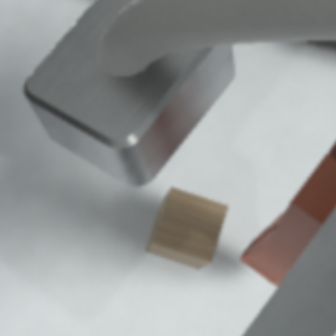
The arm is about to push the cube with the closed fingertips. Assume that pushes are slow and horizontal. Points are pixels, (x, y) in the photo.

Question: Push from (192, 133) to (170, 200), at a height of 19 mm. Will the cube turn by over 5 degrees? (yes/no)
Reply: yes
